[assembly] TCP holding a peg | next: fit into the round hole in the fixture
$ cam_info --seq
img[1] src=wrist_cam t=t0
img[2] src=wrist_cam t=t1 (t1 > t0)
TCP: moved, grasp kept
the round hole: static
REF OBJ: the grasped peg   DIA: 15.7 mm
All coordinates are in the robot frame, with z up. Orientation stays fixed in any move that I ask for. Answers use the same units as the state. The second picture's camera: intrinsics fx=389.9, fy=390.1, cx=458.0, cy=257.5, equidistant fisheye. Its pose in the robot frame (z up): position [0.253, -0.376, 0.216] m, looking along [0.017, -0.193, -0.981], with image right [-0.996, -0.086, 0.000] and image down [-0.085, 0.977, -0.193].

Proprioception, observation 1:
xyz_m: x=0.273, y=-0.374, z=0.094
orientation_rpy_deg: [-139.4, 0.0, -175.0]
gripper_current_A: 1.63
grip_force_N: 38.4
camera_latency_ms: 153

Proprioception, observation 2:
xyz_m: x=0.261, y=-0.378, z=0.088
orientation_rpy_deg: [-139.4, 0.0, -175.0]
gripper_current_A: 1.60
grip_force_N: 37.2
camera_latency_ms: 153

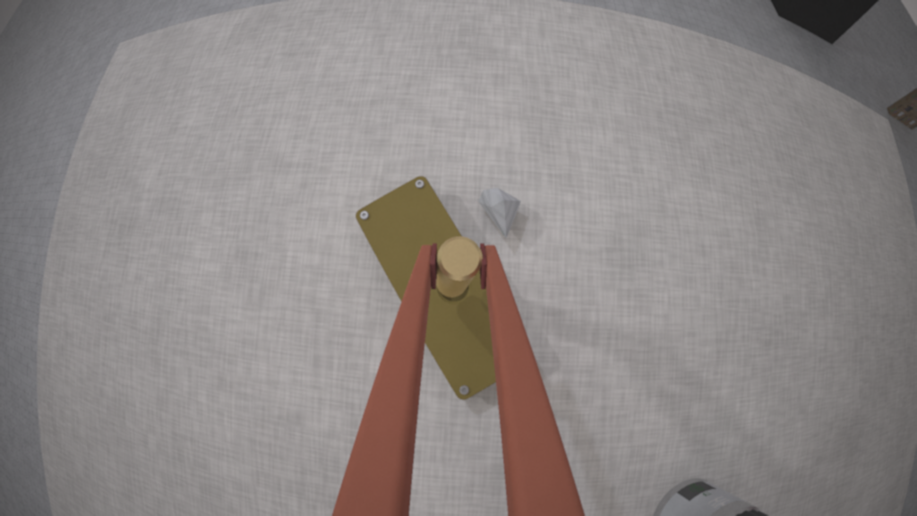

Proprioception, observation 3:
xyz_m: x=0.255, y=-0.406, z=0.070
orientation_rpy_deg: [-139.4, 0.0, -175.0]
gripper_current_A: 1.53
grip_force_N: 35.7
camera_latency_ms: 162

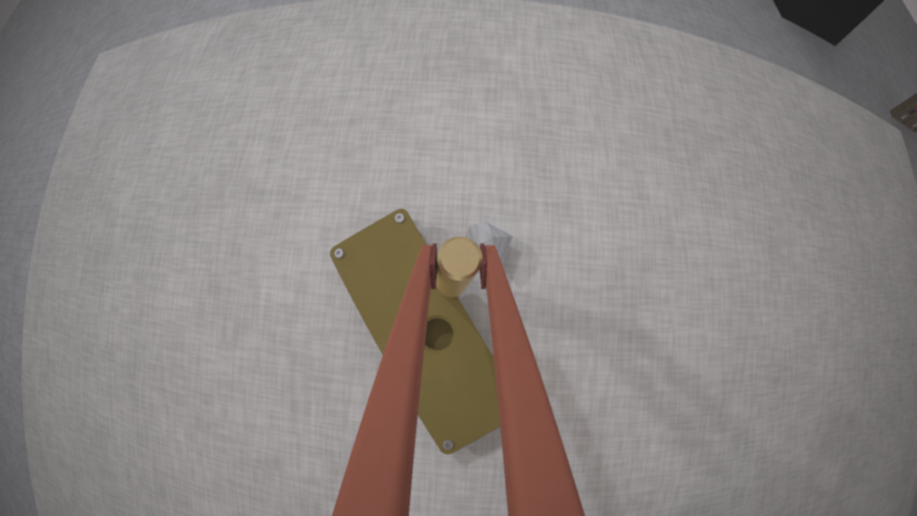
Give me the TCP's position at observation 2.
x=0.261, y=-0.378, z=0.088

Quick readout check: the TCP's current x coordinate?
0.255
